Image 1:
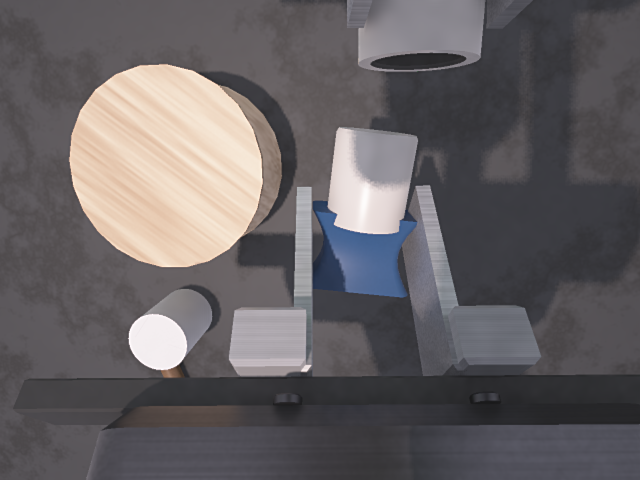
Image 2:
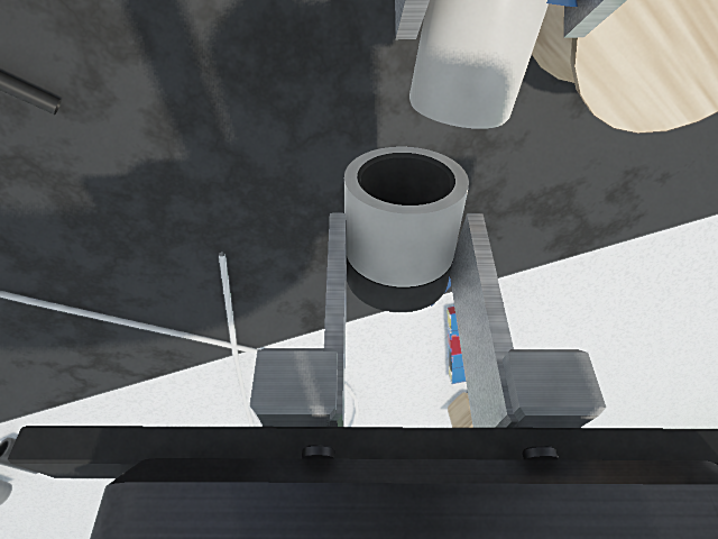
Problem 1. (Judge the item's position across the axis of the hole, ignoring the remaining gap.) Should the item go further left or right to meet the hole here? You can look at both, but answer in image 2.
left
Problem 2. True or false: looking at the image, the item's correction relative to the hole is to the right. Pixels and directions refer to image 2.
False
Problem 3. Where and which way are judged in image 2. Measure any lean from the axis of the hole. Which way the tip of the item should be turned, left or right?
It should be turned to the right.
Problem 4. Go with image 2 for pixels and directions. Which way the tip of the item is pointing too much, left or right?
It points too much to the left.
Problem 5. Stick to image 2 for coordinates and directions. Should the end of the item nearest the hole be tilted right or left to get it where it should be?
right
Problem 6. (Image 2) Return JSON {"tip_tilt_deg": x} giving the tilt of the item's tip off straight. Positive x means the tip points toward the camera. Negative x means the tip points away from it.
{"tip_tilt_deg": 5}
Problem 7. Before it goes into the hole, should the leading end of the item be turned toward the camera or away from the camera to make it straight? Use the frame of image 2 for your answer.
away
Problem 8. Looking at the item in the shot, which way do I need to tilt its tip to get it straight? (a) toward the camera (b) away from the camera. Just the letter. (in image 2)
b
